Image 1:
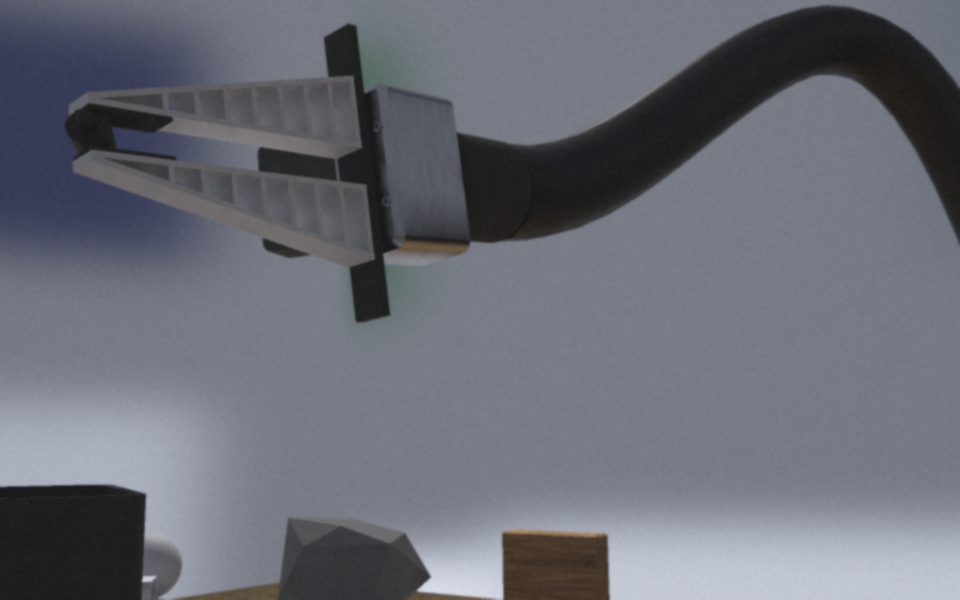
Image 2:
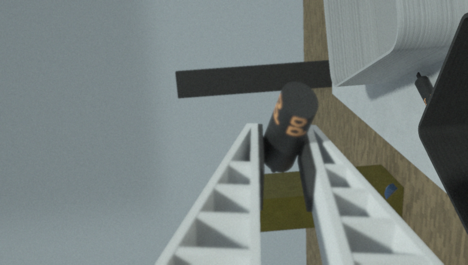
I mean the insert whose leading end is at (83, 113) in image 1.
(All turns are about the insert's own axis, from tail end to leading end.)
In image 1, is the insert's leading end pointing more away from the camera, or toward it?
toward
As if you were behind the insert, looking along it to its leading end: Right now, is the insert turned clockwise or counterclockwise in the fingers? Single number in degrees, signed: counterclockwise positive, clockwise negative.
16
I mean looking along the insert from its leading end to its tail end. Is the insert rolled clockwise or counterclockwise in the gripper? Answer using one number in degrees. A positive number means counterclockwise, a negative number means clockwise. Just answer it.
-16
